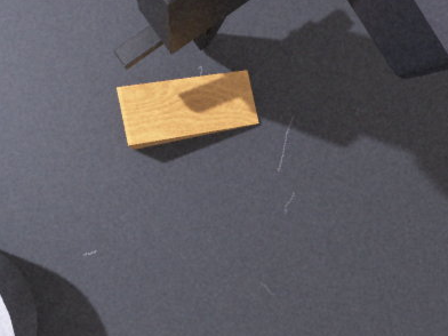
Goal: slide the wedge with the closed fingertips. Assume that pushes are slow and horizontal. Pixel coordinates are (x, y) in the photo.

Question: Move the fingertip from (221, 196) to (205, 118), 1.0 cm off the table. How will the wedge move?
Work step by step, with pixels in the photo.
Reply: In the photo, it goes mostly up.
The center of mass is at (173, 111).
The push's line passes right of the center of mass.
Pushing up, right of the center of mass, turns it counterclockwise.
Answer: It slides, and turns counterclockwise by about 20° (seen from above).
